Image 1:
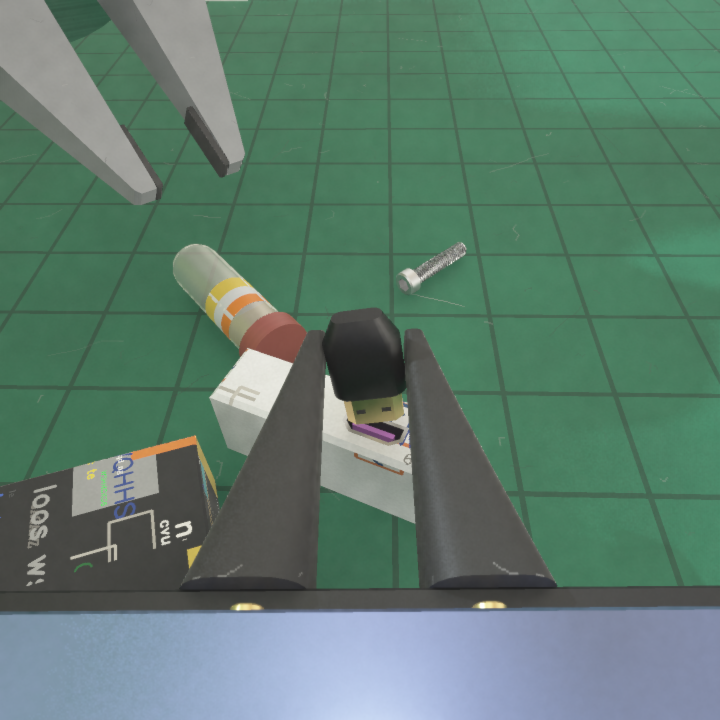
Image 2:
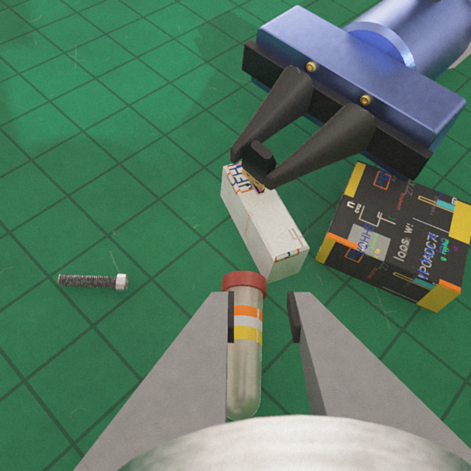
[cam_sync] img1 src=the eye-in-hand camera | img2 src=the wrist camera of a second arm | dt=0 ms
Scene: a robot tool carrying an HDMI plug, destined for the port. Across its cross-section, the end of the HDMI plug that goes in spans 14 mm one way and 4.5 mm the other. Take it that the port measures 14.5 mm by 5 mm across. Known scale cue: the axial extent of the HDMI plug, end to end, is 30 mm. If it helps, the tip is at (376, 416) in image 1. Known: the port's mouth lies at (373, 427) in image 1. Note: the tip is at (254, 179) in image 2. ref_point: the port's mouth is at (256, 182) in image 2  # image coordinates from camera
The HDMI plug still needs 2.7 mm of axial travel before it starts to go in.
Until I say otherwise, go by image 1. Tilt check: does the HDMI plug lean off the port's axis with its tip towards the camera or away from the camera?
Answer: towards
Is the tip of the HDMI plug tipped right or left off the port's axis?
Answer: right
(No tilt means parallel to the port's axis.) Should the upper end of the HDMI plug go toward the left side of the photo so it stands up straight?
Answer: No
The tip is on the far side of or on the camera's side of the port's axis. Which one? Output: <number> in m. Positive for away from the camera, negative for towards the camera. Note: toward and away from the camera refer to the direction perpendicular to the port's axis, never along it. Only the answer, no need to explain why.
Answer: 0.0015
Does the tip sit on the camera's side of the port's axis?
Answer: no
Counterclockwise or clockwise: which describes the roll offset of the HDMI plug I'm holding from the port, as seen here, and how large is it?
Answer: Counterclockwise, 24°.
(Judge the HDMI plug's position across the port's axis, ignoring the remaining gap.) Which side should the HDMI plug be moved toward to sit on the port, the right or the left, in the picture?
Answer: left
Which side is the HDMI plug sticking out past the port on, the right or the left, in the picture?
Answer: right
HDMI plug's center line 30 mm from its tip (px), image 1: (356, 317)
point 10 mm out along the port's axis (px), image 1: (373, 404)
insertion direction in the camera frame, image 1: [0.02, 0.66, 0.75]
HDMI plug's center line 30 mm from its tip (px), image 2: (261, 150)
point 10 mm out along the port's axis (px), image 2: (259, 169)
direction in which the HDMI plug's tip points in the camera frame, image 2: [-0.06, 0.32, 0.95]
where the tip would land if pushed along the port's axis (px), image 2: (253, 183)
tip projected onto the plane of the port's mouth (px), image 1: (376, 423)
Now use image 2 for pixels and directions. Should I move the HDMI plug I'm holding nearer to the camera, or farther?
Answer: I should move it farther.
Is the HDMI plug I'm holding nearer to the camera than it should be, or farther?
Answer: It's nearer than it should be.
